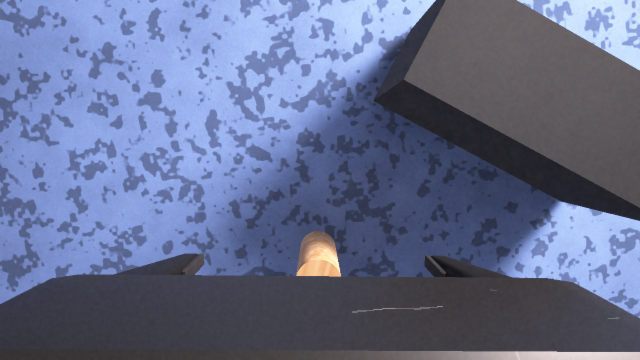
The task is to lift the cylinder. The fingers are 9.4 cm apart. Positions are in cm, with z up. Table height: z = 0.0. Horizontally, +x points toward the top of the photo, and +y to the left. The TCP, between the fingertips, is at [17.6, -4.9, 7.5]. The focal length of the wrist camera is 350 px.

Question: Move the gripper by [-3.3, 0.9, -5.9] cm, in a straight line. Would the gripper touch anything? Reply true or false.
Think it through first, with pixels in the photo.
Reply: Path of the gripper's tip: [314, 259] to [300, 280]
Height above the table: 7.5 cm to 1.6 cm
Nothing is in the way.
Answer: false
